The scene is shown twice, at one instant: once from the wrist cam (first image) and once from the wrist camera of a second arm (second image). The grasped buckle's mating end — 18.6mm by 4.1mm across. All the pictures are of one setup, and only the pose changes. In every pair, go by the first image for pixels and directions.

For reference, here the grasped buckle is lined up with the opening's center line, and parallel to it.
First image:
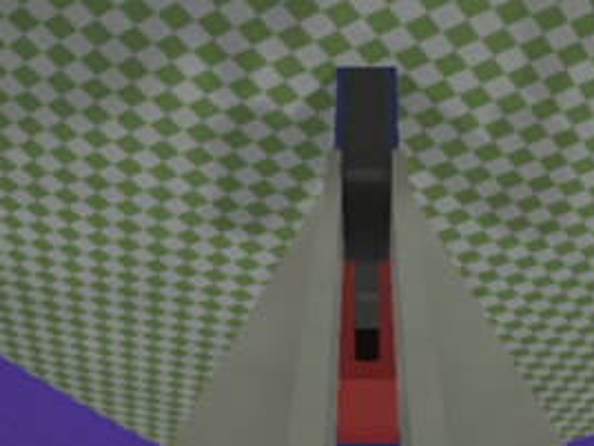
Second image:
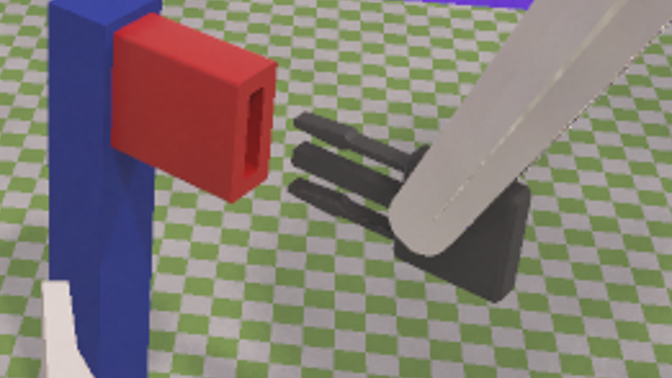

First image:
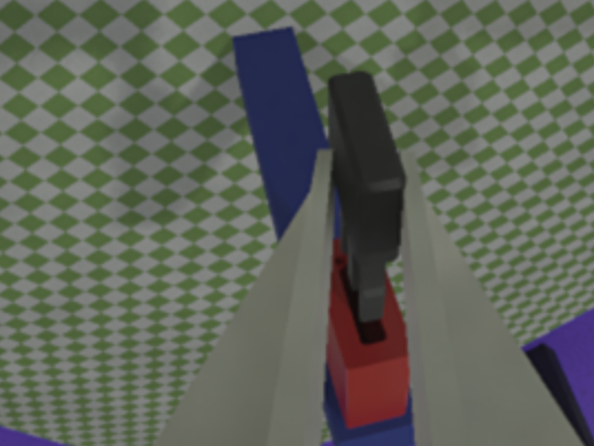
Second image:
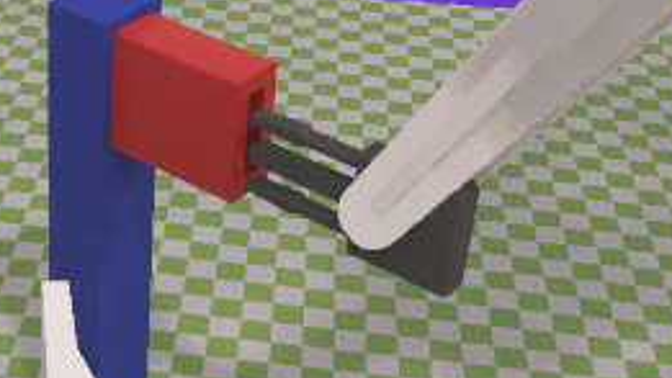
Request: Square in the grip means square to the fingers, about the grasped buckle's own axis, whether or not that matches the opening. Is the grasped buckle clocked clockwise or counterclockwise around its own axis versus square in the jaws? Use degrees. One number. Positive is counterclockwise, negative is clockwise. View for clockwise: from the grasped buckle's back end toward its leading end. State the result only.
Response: 14

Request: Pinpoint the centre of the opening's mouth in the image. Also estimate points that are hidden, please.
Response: (360, 297)

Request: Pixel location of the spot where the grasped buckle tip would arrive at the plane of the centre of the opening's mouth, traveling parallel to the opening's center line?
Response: (361, 283)
